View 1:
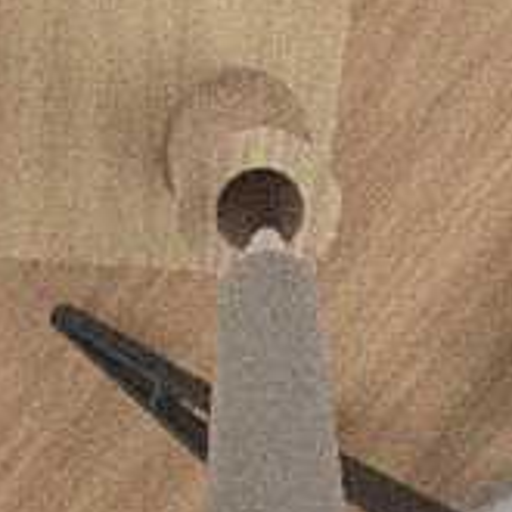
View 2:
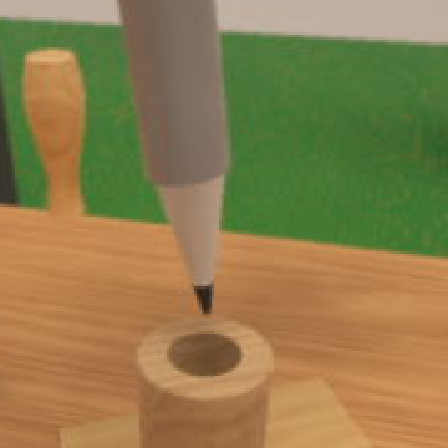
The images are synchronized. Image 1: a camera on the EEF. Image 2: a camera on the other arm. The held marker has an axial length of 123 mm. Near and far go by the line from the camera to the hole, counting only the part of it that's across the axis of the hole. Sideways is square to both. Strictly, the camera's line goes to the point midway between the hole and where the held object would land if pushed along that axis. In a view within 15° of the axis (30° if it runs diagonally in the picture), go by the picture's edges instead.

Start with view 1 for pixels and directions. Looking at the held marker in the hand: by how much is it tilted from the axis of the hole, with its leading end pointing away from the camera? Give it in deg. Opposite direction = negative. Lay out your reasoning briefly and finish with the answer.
If it were straight, the held marker would be seen about 16° from end-on
It's seen about 21° from end-on
Its rear end leans 21 - 16 = 5° away from the camera, so its leading end points toward the camera
Answer: -5
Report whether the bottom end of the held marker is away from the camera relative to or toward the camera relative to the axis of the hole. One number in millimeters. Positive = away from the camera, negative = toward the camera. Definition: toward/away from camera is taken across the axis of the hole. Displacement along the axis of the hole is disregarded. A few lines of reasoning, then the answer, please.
View 1: leading end at (265, 225), hole at (259, 211)
View 2: leading end at (206, 313), hole at (204, 353)
Let g be the gap along the axis, d the offset away from view 1's camera, and s the offset to the right in view 1
s ≈ 0.1 mm
In view 1 it looks 2.2 mm out along the axis: 0.26 g + 0.96 d = 2.2
In view 2 it looks 7.2 mm out along the axis: 0.8 g - 0.43 d - 0.41 s = 7.2
Solving: g = 9.0 mm, d = -0.1 mm
Answer: -0.1
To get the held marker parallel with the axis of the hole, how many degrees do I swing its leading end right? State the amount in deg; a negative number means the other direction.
-7
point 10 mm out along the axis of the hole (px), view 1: (266, 228)
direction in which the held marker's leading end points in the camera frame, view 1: [0.09, -0.49, 0.87]
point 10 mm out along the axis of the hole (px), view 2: (205, 308)
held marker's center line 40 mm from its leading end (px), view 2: (176, 79)
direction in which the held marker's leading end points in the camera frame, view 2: [0.14, 0.80, 0.58]
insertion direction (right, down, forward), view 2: [0.00, 0.78, 0.62]
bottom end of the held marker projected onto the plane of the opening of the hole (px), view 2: (205, 353)
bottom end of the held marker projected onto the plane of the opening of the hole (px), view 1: (260, 210)
